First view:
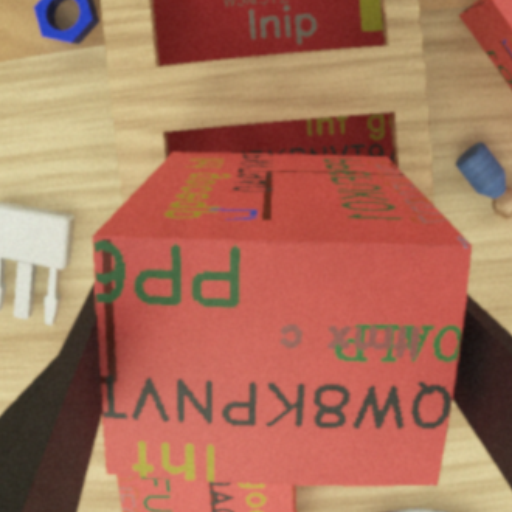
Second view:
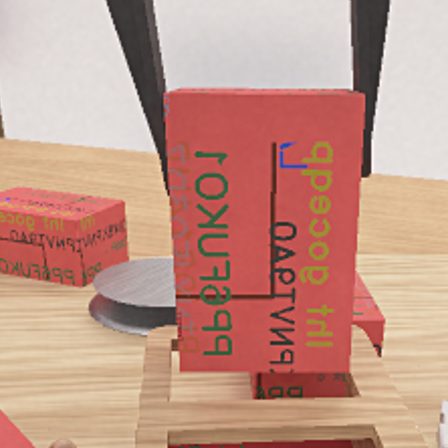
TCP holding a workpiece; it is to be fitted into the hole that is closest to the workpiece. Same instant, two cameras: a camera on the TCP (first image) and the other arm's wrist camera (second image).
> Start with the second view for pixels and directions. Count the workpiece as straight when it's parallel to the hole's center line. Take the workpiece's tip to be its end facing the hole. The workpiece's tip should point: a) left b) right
a
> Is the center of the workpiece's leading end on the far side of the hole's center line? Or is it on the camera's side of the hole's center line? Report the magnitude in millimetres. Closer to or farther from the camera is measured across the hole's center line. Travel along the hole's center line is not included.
far side, 5.4 mm
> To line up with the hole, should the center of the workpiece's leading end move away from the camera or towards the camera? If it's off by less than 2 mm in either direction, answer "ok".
towards
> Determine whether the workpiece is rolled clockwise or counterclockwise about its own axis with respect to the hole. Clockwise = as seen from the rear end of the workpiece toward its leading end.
clockwise
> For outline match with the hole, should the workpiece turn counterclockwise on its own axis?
yes
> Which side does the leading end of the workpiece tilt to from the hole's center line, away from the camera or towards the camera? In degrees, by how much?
towards, 3.6°
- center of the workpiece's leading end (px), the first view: (278, 232)
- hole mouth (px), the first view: (286, 211)
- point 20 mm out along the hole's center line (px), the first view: (285, 224)
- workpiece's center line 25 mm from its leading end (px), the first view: (278, 258)
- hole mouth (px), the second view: (259, 365)
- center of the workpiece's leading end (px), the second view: (265, 349)
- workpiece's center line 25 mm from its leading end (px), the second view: (265, 284)
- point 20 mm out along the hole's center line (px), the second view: (260, 315)
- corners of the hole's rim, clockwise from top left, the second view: (171, 338), (333, 336), (361, 396), (168, 401)
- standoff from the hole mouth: 4.2 mm
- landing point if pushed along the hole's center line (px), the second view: (265, 359)
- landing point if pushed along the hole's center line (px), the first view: (278, 229)
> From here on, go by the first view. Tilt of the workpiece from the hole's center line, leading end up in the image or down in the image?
up
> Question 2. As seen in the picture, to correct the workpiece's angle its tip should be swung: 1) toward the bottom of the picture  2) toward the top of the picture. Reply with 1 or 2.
1
